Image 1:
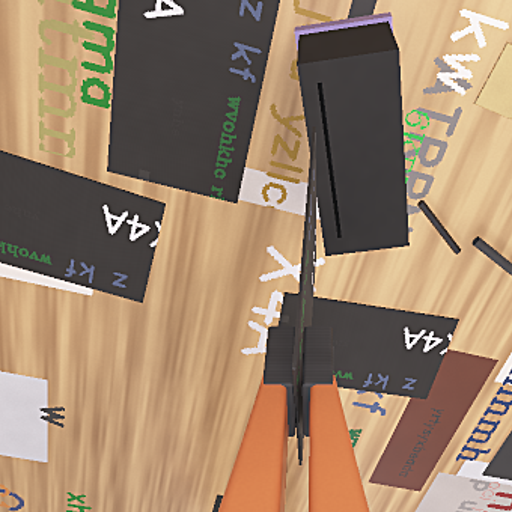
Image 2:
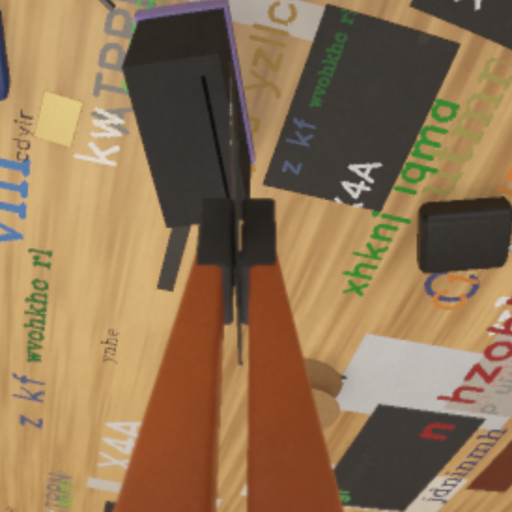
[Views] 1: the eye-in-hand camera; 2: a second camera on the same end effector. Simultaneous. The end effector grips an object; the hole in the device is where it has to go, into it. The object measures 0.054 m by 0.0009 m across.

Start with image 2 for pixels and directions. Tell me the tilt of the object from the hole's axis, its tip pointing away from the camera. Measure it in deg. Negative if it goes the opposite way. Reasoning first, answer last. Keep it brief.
If it were straight, the object would be seen about 34° from end-on
It's seen about 17° from end-on
Its rear end leans 34 - 17 = 17° towards the camera, so its tip points away from the camera
Answer: 17
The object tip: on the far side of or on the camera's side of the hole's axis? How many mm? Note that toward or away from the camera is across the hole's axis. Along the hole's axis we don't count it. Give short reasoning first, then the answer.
Image 2: tip at (232, 143), hole at (217, 146)
Image 1: tip at (314, 195), hole at (330, 166)
Let g be the gap along the axis, d the offset away from image 2's camera, and s the offset to the right in image 2
s ≈ 4.7 mm
In image 2 it looks -1.2 mm out along the axis: 0.57 g + 0.82 d - 0.01 s = -1.2
In image 1 it looks 8.8 mm out along the axis: 0.39 g - 0.91 d - 0.14 s = 8.8
Solving: g = 8.0 mm, d = -7.0 mm
Answer: camera's side, 7.0 mm
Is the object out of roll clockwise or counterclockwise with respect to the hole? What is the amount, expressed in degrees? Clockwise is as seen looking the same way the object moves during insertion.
clockwise, 8°
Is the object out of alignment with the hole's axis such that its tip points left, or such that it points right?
left
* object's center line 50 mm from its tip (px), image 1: (305, 314)
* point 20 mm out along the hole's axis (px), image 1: (331, 192)
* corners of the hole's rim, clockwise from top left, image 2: (201, 78), (205, 77), (232, 206), (228, 206)
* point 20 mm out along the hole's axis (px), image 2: (214, 181)
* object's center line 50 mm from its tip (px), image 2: (235, 199)
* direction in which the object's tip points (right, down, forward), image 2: [-0.05, -0.41, 0.91]
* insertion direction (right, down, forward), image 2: [0.01, -0.66, 0.75]
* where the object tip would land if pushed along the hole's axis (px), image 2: (232, 129)
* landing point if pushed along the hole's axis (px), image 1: (314, 184)
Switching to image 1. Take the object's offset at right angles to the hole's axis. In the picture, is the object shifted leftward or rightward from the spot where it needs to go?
It's shifted leftward.
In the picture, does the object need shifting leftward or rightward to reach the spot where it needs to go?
It needs shifting rightward.
